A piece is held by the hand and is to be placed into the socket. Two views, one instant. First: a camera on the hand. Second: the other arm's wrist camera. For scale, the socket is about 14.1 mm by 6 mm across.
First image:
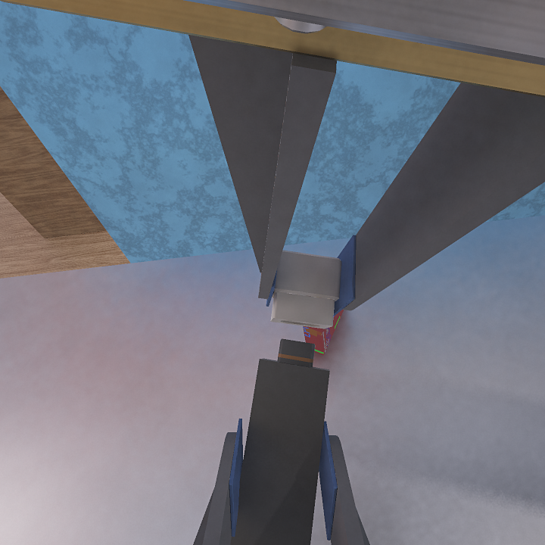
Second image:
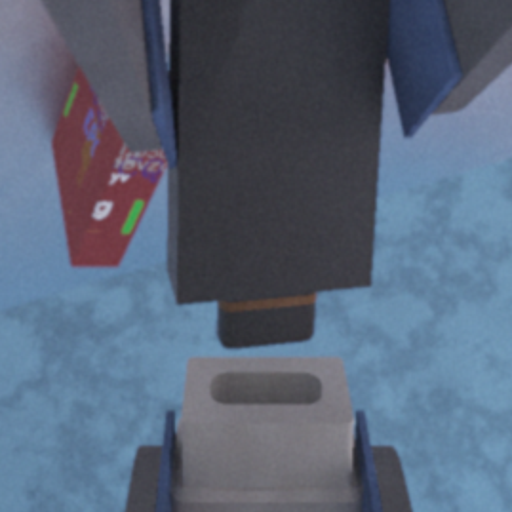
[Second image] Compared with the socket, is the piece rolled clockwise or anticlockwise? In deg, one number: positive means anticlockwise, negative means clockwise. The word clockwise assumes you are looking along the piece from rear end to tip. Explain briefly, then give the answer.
Across its tip, its midline runs from (219, 341) to (310, 331)
Matched to the socket, that would run from (218, 335) to (312, 337)
So it's rolled about 13° anticlockwise
So: 13
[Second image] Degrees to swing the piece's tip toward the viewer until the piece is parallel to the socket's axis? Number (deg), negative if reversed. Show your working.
If it were straight, the piece would be seen about 55° from end-on
It's seen about 58° from end-on
Its rear end leans 58 - 55 = 3° away from the viewer, so its tip points toward the viewer
So: -3
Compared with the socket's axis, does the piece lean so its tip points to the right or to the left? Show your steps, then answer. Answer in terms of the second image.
Tip at (265, 336)
30 mm back along its center line: (273, 107)
If it were straight, that would be at (267, 110)
The difference has a component of 6.7 px to the right
At about 8.49 px/mm, that's 6.7 / 8.49 = 0.8 mm
Its rear end leans asin(0.8 / 30) = 2° that way, so its tip points to the left
So: Left
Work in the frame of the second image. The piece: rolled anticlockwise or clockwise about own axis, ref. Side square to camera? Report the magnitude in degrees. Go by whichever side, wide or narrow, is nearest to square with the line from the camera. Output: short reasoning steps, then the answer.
Across its tip, its midline runs from (219, 341) to (310, 331)
Square to the camera, that would run from (218, 334) to (312, 339)
So it's rolled about 16° anticlockwise
So: 16° anticlockwise
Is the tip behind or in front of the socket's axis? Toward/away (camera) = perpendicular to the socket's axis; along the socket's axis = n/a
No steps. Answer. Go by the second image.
Behind
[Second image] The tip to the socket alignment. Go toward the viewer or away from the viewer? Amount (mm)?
1.8 mm toward
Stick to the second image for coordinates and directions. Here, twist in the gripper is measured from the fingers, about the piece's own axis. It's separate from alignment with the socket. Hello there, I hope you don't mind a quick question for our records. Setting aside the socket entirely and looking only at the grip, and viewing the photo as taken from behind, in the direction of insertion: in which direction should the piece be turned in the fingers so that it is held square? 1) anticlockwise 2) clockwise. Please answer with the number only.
2
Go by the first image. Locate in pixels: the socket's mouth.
(300, 323)
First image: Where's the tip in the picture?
(298, 341)
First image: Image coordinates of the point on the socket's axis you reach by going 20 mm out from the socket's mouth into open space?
(294, 382)
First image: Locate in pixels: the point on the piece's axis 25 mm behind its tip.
(287, 416)
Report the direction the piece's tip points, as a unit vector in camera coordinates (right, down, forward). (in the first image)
[0.16, -0.96, 0.22]
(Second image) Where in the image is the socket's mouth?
(266, 387)
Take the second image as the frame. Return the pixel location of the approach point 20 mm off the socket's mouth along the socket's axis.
(267, 243)
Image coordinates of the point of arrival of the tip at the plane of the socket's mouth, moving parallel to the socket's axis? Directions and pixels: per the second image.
(265, 378)
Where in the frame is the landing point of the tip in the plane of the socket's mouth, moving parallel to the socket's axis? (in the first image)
(299, 324)
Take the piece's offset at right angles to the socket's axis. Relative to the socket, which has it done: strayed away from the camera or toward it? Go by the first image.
away
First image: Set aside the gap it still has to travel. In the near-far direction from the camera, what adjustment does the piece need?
Move it nearer the camera.
